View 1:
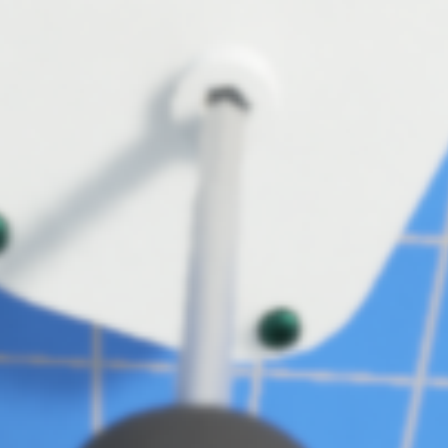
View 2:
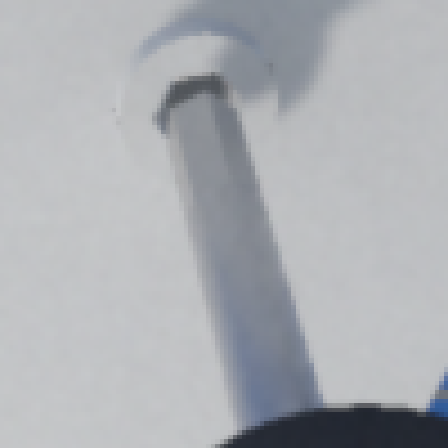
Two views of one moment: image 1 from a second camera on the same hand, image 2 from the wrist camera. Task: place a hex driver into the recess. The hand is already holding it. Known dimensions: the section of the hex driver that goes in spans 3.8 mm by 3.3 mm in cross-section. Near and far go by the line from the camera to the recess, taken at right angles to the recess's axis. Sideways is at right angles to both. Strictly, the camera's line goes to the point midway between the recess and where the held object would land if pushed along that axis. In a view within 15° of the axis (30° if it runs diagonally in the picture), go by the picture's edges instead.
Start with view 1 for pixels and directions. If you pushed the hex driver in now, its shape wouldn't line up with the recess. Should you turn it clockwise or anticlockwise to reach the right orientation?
Turn it clockwise.

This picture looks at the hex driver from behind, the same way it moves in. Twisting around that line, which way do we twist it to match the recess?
Clockwise.

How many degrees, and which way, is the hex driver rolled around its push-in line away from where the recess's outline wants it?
18° counterclockwise.
